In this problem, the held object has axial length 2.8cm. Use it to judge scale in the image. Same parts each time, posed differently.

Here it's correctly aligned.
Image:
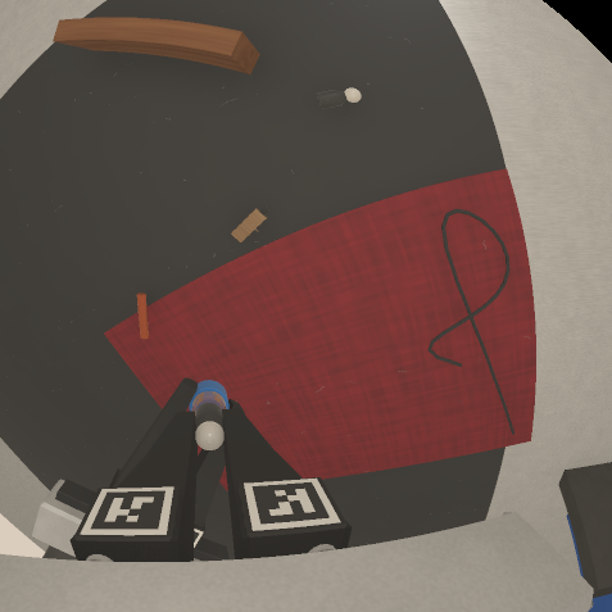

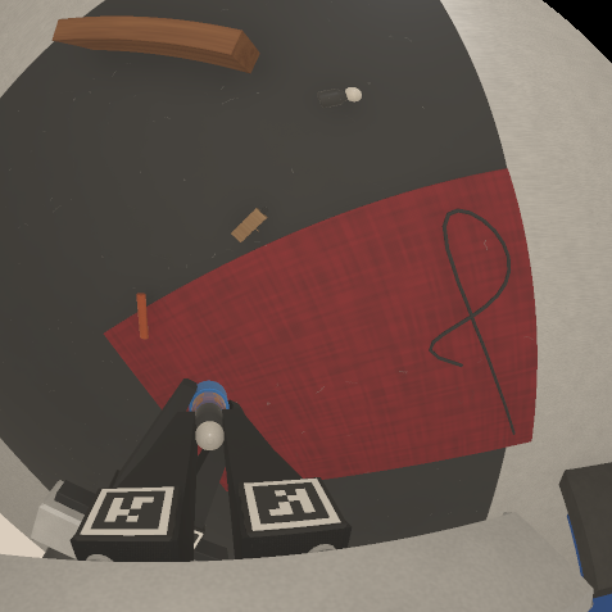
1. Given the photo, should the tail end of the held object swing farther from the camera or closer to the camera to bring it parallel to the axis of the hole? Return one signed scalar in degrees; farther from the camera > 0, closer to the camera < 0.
0

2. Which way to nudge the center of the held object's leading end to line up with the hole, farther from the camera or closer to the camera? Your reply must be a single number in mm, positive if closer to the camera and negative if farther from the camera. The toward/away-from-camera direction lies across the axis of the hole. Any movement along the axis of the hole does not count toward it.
0.0
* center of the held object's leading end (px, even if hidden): x=209, y=415
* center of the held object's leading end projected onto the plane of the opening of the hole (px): x=209, y=413
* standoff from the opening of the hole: 2.7 mm

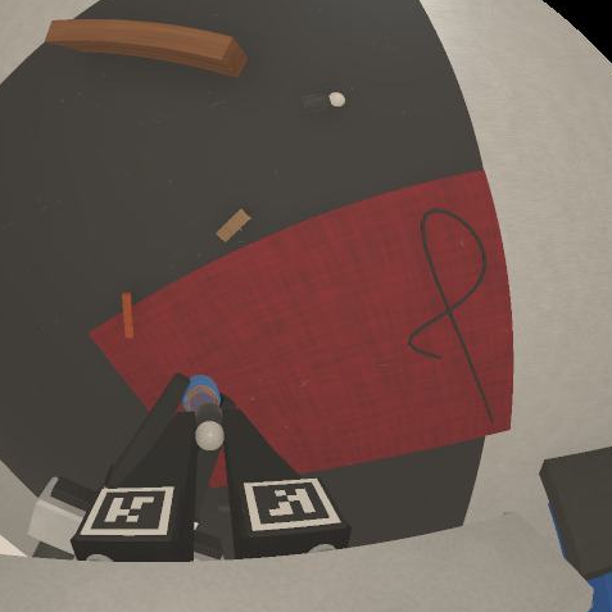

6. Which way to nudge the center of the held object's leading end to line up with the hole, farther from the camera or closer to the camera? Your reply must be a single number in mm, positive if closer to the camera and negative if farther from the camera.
1.8
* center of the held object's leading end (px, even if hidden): x=209, y=415
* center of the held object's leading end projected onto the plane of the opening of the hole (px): x=207, y=408
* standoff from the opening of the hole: 10.0 mm

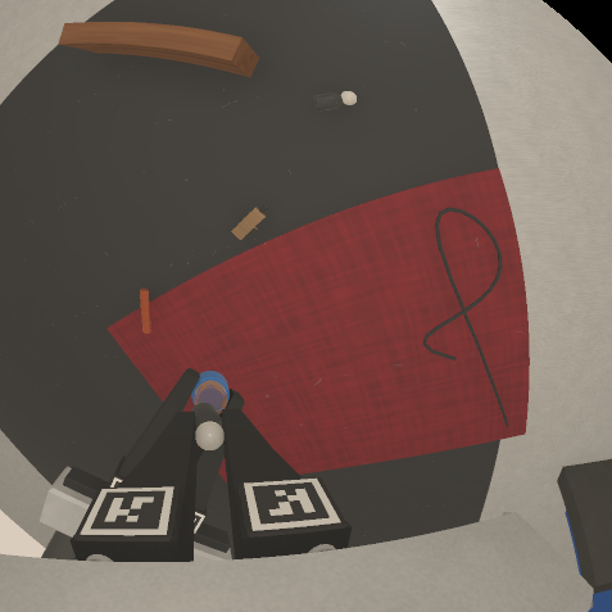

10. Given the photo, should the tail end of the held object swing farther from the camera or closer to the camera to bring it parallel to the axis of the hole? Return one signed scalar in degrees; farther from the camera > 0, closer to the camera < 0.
0

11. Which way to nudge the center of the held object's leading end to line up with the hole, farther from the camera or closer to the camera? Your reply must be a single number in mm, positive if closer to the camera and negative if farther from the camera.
2.1
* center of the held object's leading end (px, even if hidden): x=203, y=415
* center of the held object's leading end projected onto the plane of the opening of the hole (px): x=204, y=405
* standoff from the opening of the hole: 14.4 mm

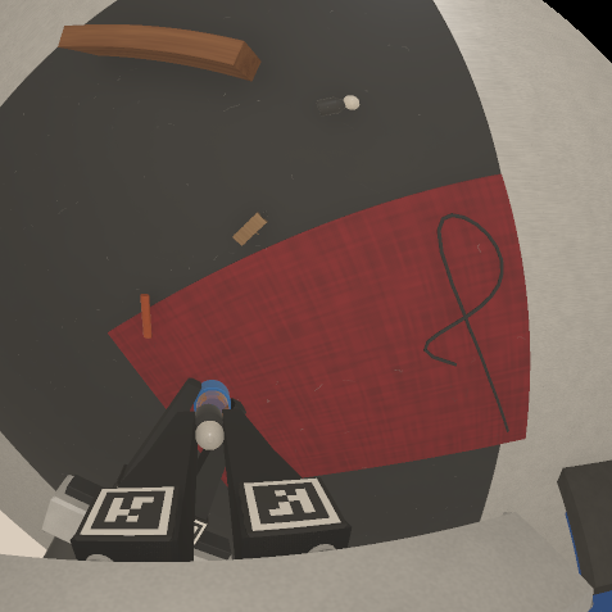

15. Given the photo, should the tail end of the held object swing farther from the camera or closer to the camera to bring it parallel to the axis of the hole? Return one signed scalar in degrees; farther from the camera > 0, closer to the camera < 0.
2

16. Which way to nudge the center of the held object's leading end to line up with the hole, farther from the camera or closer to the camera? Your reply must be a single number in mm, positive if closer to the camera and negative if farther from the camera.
-1.8
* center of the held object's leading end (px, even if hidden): x=208, y=416
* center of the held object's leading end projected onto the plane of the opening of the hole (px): x=208, y=407
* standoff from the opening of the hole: 12.9 mm

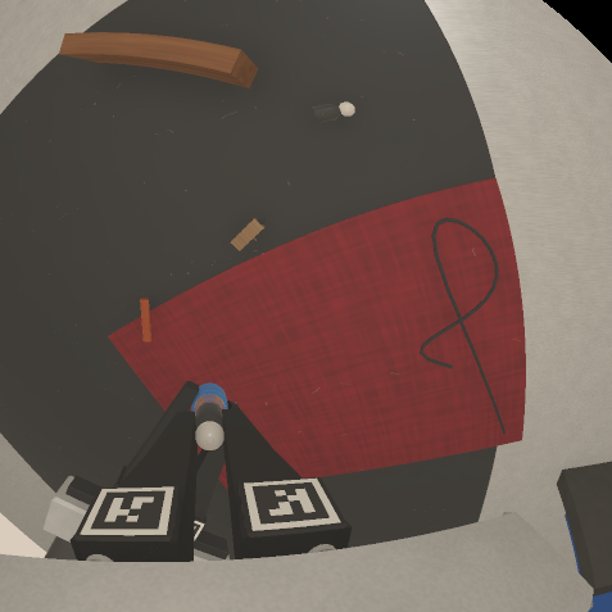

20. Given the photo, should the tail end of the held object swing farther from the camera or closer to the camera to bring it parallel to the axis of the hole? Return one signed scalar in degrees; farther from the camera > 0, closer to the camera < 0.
0

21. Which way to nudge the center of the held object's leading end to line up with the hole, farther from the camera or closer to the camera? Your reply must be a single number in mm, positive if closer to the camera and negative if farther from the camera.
-4.7
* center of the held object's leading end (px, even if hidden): x=209, y=415
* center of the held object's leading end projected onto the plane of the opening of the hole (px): x=209, y=404
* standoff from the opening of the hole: 16.8 mm

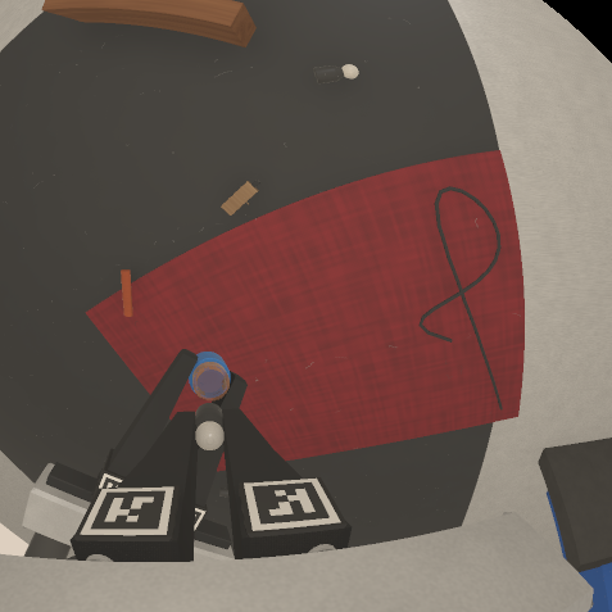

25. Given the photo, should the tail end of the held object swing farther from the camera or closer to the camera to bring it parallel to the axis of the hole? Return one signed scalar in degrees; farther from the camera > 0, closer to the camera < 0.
4

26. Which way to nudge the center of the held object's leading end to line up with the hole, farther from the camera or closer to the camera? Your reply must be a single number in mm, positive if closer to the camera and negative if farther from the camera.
13.5
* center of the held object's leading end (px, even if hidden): x=209, y=415
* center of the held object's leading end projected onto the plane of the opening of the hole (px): x=209, y=415
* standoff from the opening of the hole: 0.6 mm

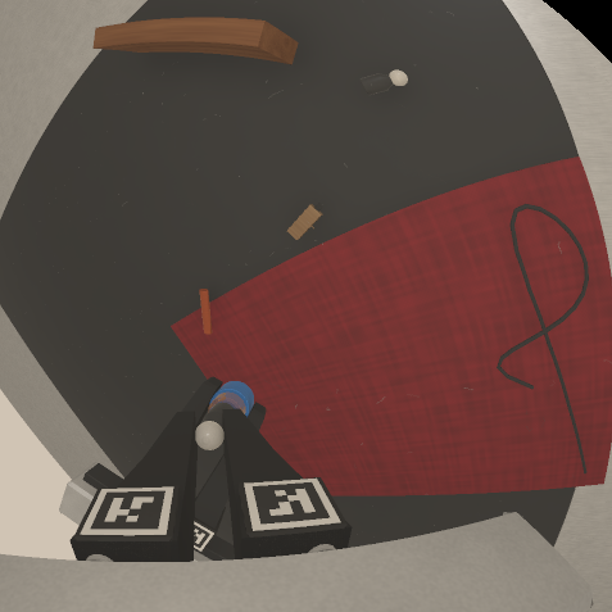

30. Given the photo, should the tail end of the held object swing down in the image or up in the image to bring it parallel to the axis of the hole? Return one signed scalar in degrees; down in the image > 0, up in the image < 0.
0

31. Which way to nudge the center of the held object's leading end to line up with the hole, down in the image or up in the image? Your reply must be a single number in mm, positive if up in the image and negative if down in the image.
0.0
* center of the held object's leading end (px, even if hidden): x=223, y=415
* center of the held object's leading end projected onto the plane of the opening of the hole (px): x=224, y=414
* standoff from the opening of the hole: 1.6 mm
